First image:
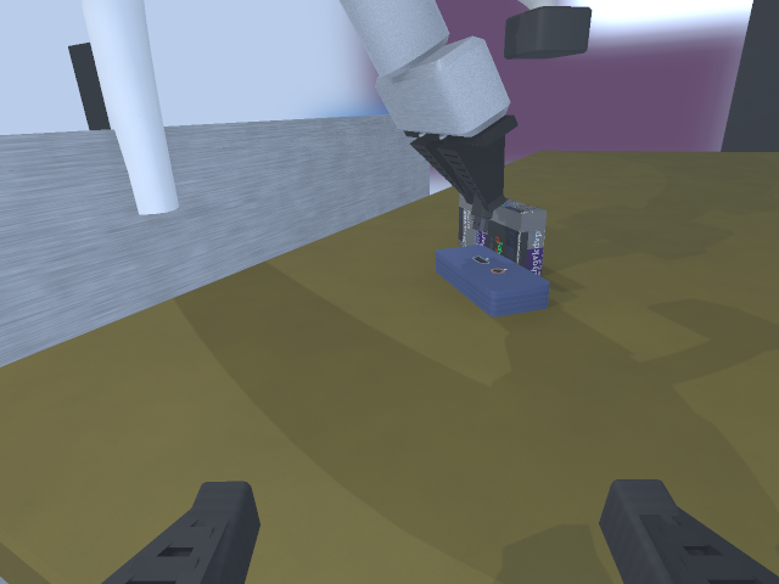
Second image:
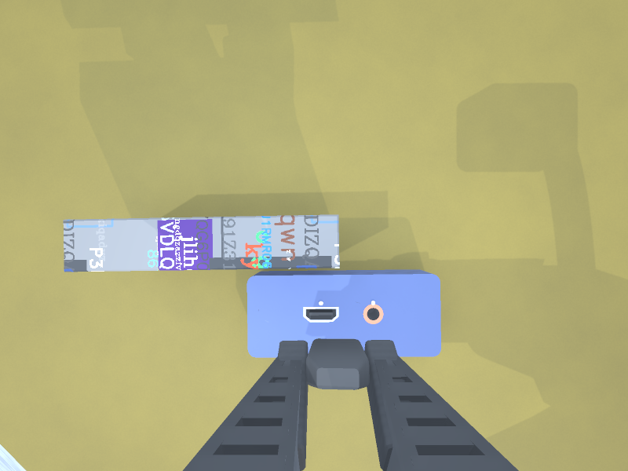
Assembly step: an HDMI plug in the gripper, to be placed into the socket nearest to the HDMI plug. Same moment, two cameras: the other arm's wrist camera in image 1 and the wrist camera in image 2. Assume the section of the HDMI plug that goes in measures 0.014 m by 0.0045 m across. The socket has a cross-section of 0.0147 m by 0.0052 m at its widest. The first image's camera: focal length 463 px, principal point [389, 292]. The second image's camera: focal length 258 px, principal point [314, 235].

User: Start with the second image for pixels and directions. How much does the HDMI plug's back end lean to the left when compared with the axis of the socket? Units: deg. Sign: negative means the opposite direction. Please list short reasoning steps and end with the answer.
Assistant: Tip at [336, 344]
30 mm back along its center line: [337, 369]
If it were straight, that would be at [343, 391]
The difference has a component of 4.2 px to the left
At about 3.68 px/mm, that's 4.2 / 3.68 = 1.1 mm
Its back end leans asin(1.1 / 30) = 2° that way, so its tip points to the right
So: +2

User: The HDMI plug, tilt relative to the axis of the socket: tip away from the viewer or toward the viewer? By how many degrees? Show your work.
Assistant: If it were straight, the HDMI plug would be seen about 23° from end-on
It's seen about 12° from end-on
Its back end leans 23 - 12 = 11° toward the viewer, so its tip points away from the viewer
So: away, 11 degrees

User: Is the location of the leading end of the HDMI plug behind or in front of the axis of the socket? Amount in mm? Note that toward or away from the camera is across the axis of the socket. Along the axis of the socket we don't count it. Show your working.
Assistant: The second image: tip at [336, 344], socket at [321, 314]
The first image: tip at [478, 230], socket at [480, 260]
Let g be the gap along the axis, d the offset away from the second image's camera, and s the offset to the right in the second image
s ≈ 5.1 mm
In the second image it looks 11.3 mm out along the axis: 0.29 g + 0.95 d - 0.07 s = 11.3
In the first image it looks 19.5 mm out along the axis: 0.95 g - 0.16 d - 0.26 s = 19.5
Solving: g = 22.8 mm, d = 5.3 mm
So: behind, 5.3 mm
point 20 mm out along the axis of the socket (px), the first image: [481, 231]
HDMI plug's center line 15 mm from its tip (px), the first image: [482, 207]
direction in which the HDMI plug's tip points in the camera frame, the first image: [-0.13, 0.96, 0.26]
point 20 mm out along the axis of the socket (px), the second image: [321, 329]
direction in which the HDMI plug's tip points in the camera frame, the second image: [0.07, 0.19, 0.98]
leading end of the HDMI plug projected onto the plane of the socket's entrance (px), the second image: [332, 324]
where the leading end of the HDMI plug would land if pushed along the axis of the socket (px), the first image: [477, 263]
